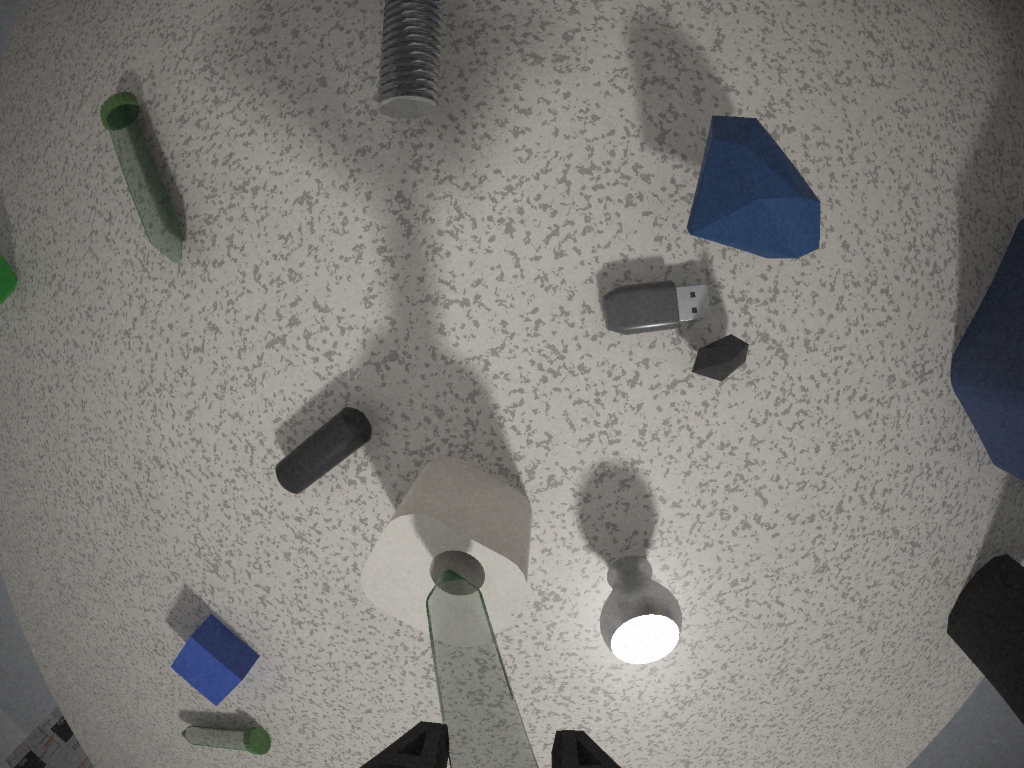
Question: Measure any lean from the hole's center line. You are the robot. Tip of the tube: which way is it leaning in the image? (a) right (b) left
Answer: b
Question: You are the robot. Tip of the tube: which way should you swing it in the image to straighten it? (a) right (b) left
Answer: a
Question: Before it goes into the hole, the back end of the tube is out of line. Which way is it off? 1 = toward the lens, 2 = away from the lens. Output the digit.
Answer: 1
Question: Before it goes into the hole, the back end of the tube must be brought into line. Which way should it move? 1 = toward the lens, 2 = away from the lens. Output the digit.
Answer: 2
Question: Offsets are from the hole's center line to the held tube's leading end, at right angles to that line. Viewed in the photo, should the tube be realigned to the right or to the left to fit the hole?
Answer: Right
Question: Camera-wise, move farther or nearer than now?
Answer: Nearer
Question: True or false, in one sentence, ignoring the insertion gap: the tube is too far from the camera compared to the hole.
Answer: True, it is too far from the camera.
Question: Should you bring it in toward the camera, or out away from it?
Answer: In toward the camera
